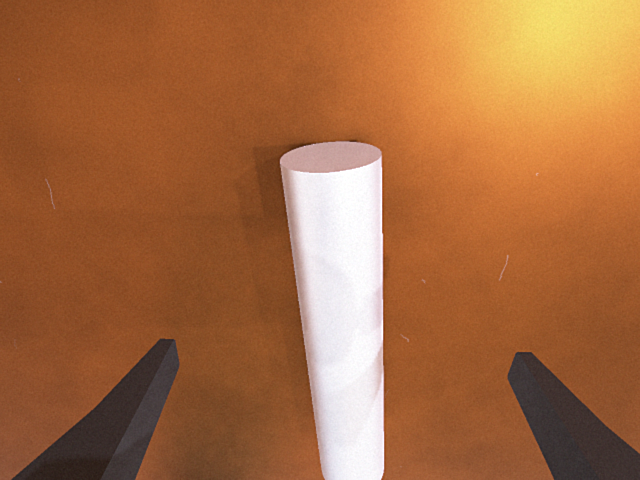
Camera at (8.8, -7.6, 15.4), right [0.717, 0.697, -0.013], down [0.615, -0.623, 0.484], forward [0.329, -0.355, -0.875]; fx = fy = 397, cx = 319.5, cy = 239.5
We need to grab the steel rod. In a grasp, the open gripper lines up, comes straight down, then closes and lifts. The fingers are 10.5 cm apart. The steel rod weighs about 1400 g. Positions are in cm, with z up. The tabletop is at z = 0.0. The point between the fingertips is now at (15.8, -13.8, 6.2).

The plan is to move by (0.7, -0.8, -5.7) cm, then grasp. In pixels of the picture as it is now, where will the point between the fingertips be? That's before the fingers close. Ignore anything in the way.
(336, 281)

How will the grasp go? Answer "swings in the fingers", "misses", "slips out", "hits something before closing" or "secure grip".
swings in the fingers
